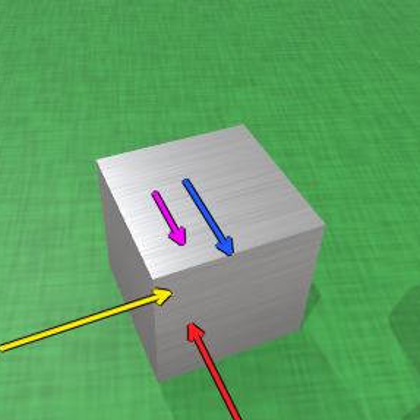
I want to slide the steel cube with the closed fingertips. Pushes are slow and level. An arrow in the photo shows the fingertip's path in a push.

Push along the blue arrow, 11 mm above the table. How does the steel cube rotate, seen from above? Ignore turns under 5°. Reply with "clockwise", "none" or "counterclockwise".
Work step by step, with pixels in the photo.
The push goes from (185, 181) to (229, 252).
In the photo, it goes mostly down.
The center of mass is at (202, 248). Projected to the push's height, it's at (201, 275).
The push's line passes right of the center of mass.
Pushing down, right of the center of mass, turns it clockwise.
Answer: clockwise
